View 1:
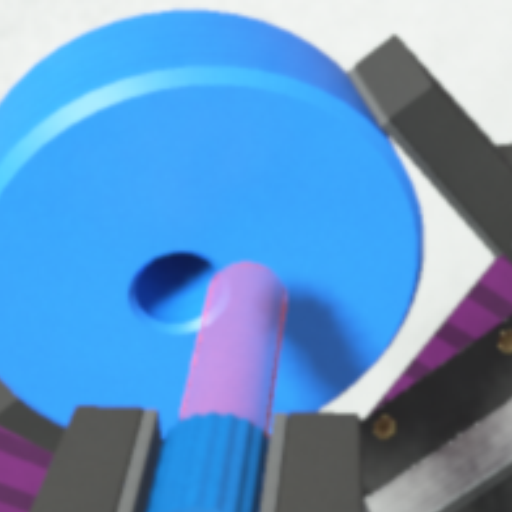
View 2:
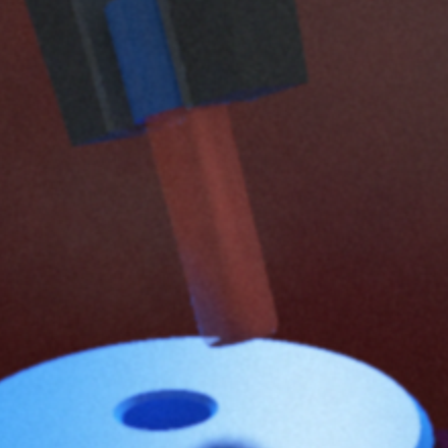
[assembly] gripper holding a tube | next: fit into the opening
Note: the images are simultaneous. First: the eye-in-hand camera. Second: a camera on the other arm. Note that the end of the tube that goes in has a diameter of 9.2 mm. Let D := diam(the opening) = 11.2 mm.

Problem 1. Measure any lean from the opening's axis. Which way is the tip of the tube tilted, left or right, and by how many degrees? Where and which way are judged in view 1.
Right, 16 degrees

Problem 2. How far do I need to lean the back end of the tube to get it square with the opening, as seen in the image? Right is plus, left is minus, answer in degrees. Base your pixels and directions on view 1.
16°

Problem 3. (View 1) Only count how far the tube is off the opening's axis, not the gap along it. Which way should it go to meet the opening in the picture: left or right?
Left

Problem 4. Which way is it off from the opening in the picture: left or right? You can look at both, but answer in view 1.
Right

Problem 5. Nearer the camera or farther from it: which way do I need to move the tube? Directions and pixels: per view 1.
Farther from it.

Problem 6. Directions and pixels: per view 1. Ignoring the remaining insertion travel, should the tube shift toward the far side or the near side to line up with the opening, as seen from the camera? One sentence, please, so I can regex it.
It should shift toward the far side.
